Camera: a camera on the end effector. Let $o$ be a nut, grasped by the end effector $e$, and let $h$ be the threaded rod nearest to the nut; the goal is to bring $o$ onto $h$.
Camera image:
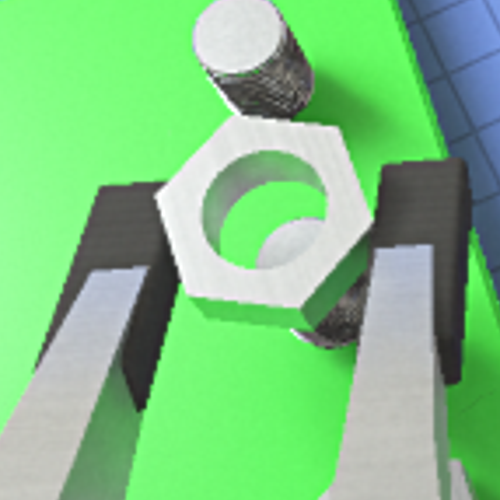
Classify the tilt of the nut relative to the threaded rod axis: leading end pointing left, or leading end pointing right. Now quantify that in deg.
4.3° left

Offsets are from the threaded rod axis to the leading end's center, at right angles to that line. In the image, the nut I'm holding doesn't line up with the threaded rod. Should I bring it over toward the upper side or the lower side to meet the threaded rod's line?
upper

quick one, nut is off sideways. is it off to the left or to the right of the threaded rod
to the right

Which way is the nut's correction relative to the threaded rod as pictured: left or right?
Left

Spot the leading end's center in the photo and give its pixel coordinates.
(280, 237)

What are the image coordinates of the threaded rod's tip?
(303, 263)

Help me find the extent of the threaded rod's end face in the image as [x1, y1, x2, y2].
[254, 216, 352, 312]

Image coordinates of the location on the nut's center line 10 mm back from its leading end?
(265, 209)

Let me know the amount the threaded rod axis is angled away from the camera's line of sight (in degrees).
20.7

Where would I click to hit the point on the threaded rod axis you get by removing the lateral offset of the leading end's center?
(273, 225)

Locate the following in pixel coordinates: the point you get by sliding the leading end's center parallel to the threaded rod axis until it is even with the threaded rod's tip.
(309, 274)
